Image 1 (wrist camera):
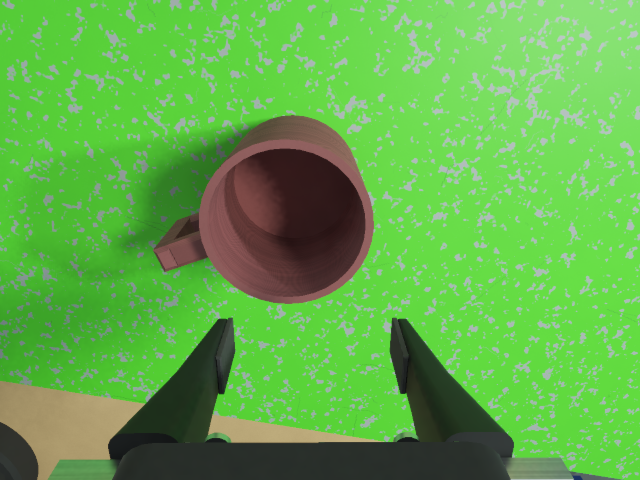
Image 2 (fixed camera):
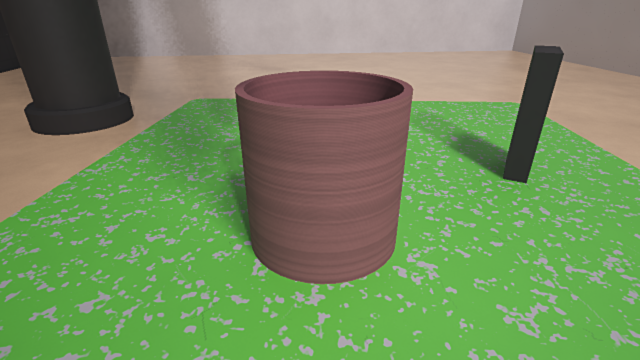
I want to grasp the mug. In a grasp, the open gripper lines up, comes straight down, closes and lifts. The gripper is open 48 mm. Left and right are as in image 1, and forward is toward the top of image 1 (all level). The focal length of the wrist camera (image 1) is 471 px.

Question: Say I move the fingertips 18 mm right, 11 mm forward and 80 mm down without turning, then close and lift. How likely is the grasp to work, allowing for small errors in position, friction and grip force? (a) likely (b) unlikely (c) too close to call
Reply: a

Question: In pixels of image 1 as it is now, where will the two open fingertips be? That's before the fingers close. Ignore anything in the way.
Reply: [299, 215] and [404, 215]

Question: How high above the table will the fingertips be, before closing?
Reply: 56 mm

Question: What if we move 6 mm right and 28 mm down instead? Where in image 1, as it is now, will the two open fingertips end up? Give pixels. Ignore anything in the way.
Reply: [264, 291] and [396, 291]

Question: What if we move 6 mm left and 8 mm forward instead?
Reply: [211, 312] and [371, 312]

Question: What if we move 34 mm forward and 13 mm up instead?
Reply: [217, 251] and [405, 251]
